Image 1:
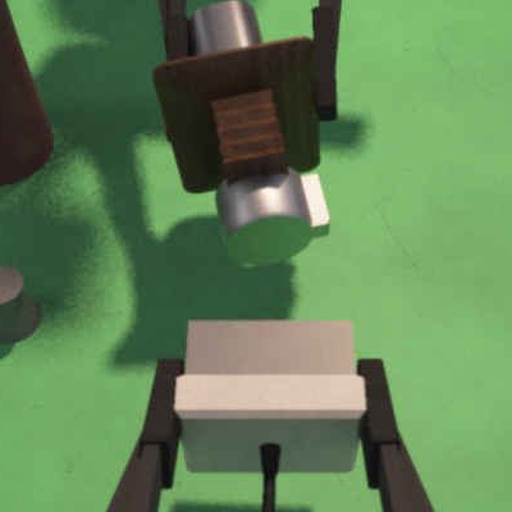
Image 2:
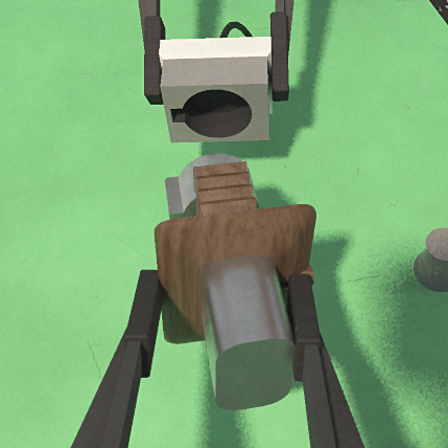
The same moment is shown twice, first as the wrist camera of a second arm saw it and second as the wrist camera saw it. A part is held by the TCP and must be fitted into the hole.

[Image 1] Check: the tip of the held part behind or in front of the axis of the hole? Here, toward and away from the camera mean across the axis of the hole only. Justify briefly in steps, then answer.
Image 1: tip at [270, 241], hole at [270, 352]
Image 2: tip at [213, 178], hole at [217, 114]
Let g be the gap along the axis, d the offset away from image 1's camera, and s the offset to the right in image 1
s ≈ 0.0 mm
In image 1 it looks 28.7 mm out along the axis: 0.87 g - 0.49 d = 28.7
In image 2 it looks 20.9 mm out along the axis: 0.72 g + 0.69 d + 0.07 s = 20.9
Solving: g = 31.5 mm, d = -2.6 mm
Answer: In front
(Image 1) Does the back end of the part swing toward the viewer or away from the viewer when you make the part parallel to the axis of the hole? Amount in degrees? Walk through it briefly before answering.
Tip at [270, 241]
50 mm back along its center line: [238, 97]
If it were straight, that would be at [270, 105]
The difference has a component of 10.2 px toward the viewer
At about 2.5 px/mm, that's 10.2 / 2.5 = 4.1 mm
Its back end leans asin(4.1 / 50) = 5° that way, so its tip points away from the viewer
Answer: 5° away
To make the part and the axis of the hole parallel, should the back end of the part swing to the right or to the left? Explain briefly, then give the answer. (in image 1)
Tip at [270, 241]
50 mm back along its center line: [238, 97]
If it were straight, that would be at [270, 105]
The difference has a component of 31.9 px to the left
At about 3.43 px/mm, that's 31.9 / 3.43 = 9.3 mm
Its back end leans asin(9.3 / 50) = 11° that way, so its tip points to the right
Answer: Right
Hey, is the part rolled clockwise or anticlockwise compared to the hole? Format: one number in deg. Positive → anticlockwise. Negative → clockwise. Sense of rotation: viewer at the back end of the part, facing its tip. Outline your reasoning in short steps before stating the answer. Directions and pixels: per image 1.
Across its tip, its midline runs from [219, 251] to [320, 231]
Matched to the hole, that would run from [219, 249] to [320, 233]
So it's rolled about 5° clockwise
Answer: -5
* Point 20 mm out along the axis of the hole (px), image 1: [270, 283]
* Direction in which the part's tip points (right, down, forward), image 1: [0.19, 0.83, -0.52]
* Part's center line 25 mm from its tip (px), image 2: [226, 238]
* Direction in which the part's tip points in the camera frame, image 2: [-0.18, -0.70, 0.69]
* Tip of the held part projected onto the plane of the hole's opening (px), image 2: [216, 109]
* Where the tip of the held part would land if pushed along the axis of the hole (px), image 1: [270, 347]
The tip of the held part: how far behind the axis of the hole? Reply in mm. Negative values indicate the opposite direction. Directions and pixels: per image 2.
-2.6
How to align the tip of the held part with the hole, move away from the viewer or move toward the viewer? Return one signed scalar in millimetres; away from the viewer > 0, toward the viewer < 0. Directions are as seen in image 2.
2.6
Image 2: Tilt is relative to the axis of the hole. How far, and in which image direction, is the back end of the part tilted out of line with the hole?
10° to the right
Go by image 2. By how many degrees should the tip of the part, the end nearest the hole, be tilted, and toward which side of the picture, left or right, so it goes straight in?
10° to the right
